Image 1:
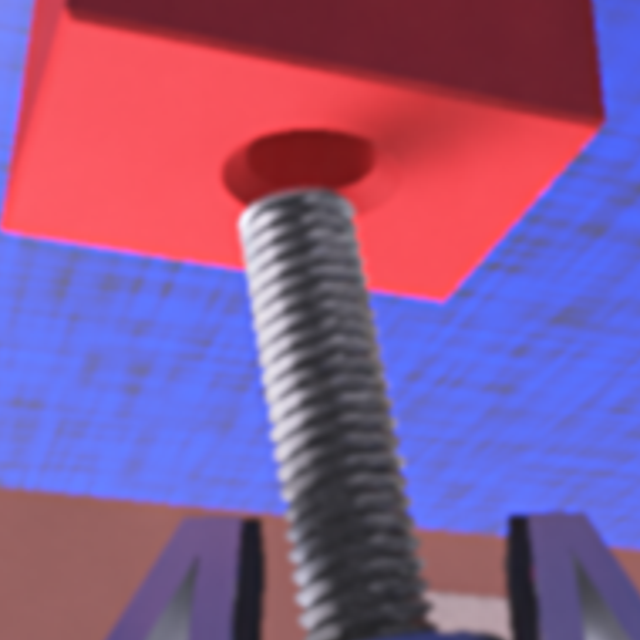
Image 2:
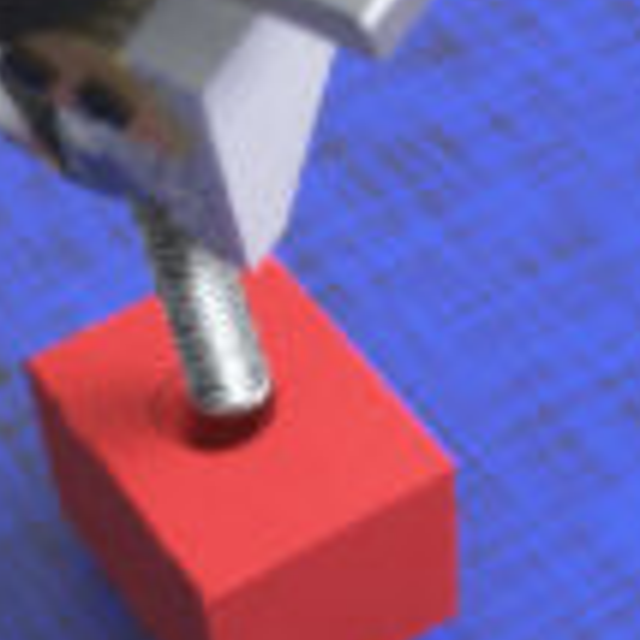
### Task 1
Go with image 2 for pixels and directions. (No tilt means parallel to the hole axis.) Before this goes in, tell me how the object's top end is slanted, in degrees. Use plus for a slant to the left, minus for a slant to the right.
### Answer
+6.6°

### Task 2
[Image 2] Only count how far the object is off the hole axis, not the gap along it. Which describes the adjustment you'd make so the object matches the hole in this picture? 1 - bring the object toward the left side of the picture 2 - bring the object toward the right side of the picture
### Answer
1

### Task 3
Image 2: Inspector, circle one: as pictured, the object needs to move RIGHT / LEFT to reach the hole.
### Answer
Left

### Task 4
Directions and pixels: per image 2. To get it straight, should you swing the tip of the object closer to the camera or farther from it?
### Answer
farther
